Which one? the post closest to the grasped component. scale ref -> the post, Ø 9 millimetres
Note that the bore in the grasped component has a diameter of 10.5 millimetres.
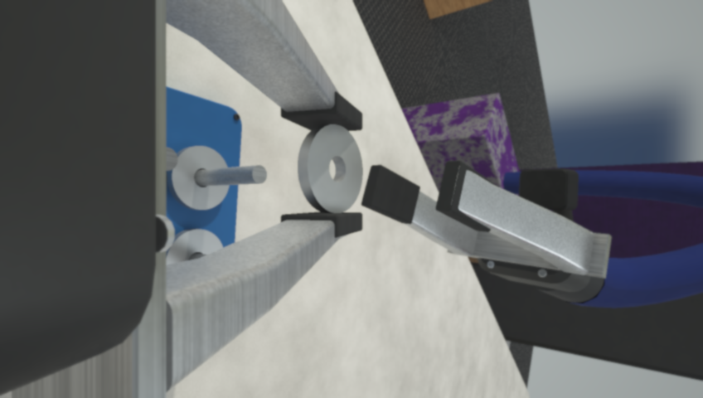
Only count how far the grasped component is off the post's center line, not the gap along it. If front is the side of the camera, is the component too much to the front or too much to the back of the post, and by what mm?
Too much to the front, 2.1 mm.
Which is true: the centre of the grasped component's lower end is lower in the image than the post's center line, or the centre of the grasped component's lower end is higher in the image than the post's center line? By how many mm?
0.2 mm higher
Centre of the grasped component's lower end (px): (327, 169)
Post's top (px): (259, 174)
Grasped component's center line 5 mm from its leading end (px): (337, 169)
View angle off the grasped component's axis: 50 degrees
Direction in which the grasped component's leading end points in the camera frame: [-0.80, 0.00, 0.60]
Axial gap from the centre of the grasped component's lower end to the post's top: 43.5 mm
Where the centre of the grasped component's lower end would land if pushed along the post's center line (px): (256, 174)
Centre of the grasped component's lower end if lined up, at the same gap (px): (330, 170)
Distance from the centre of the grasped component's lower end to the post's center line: 2.1 mm
